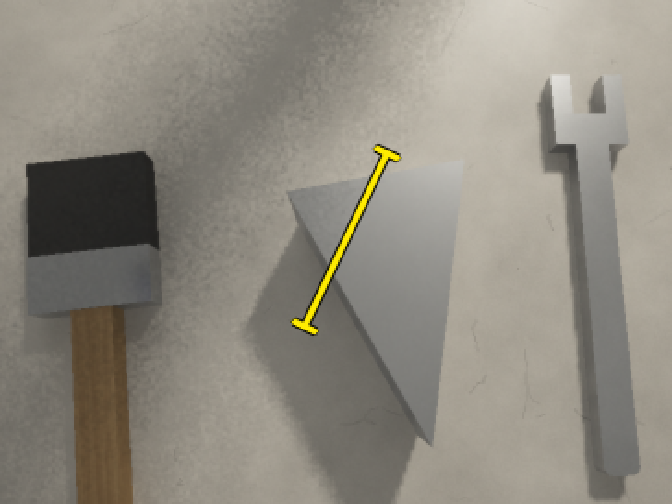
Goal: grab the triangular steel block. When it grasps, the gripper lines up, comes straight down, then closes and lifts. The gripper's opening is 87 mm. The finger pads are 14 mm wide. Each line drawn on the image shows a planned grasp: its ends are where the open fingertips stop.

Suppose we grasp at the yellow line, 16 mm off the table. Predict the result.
It slips out of the fingers as they lift.
